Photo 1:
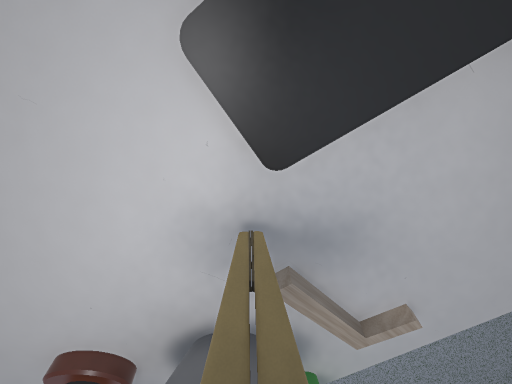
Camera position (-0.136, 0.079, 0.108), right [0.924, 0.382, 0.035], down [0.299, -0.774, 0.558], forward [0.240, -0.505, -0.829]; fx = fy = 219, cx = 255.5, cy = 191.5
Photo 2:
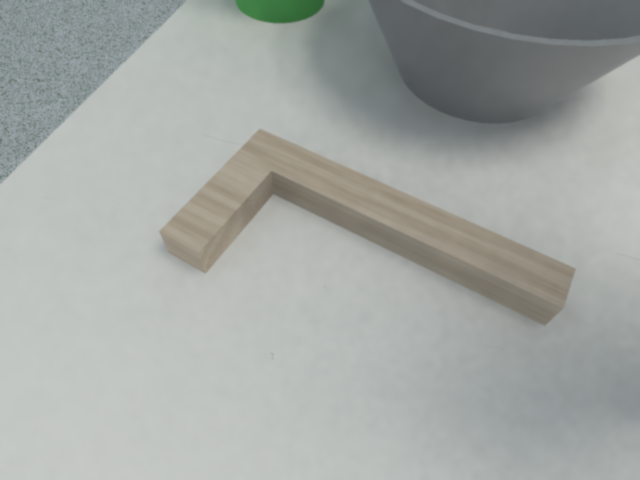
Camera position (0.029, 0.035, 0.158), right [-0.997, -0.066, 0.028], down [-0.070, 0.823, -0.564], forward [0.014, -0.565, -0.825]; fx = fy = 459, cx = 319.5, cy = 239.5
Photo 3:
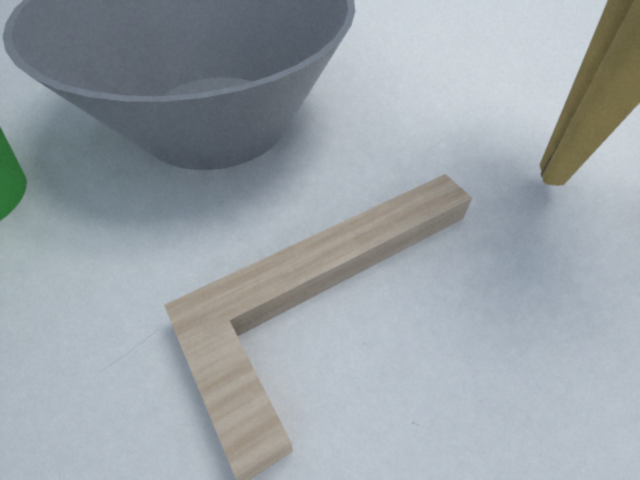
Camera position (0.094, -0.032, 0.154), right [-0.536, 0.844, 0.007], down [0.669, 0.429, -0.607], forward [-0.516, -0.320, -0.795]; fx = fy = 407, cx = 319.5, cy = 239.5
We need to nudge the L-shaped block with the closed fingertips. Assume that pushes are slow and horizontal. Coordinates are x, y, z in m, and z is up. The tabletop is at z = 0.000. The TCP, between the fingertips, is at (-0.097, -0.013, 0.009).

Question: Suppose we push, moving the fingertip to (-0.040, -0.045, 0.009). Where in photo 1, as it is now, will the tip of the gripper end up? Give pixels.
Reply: (304, 282)

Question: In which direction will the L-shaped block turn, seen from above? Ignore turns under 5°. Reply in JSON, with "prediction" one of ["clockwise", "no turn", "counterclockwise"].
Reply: {"prediction": "no turn"}

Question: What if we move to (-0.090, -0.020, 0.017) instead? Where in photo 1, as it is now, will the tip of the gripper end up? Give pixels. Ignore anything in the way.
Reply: (257, 255)

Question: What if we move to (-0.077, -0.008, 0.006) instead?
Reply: (282, 234)

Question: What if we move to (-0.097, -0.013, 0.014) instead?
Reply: (251, 242)
